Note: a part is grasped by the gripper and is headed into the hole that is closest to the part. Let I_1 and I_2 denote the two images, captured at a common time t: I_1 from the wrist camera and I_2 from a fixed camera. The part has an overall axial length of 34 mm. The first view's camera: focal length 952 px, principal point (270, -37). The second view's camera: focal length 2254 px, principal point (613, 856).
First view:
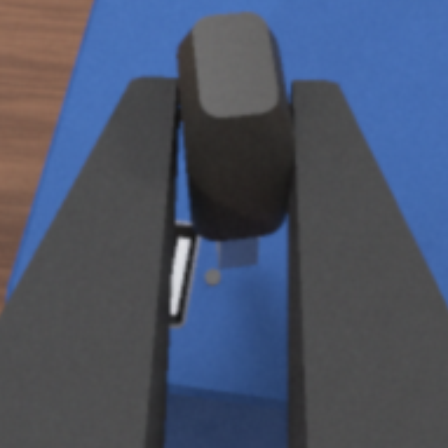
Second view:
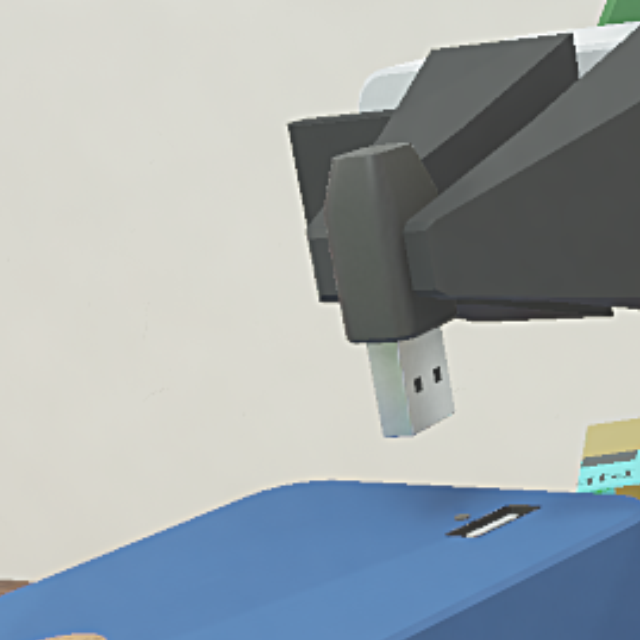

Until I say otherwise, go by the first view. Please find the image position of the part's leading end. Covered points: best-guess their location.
(232, 217)
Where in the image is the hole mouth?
(170, 272)
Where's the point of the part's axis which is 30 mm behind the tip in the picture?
(234, 84)
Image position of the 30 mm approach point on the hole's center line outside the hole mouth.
(158, 160)
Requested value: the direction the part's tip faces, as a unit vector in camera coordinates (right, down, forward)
[-0.04, 0.61, 0.79]
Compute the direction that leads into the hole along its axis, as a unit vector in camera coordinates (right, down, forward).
[-0.04, 0.62, 0.78]
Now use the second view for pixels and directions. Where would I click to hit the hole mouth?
(493, 520)
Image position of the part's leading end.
(419, 425)
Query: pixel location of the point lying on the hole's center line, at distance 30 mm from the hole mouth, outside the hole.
(451, 284)
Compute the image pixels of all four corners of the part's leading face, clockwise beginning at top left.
(382, 438), (425, 414), (456, 413), (413, 436)
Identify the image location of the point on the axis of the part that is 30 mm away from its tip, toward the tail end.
(377, 182)
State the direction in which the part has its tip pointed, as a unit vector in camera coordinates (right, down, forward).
[0.14, 0.91, 0.39]
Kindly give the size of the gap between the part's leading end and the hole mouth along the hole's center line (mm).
13.0 mm
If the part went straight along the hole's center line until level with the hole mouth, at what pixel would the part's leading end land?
(438, 524)
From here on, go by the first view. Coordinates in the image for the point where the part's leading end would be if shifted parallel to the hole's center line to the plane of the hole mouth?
(230, 259)
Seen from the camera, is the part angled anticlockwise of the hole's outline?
Yes
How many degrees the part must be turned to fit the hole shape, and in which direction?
15° clockwise
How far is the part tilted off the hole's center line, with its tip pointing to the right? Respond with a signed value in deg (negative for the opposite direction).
0
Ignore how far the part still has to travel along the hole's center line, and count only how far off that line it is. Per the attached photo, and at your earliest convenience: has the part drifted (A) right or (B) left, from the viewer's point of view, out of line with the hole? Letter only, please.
A
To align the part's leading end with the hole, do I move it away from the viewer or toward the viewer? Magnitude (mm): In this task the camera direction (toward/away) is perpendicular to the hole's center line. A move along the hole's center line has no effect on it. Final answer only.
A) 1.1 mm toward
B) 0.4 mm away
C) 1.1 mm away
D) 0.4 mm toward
A
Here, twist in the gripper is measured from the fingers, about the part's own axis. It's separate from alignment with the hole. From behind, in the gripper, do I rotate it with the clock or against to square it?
with
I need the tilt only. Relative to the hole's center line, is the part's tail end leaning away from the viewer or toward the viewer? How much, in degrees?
toward, 1°
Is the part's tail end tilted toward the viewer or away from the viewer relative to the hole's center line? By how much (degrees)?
toward, 1°
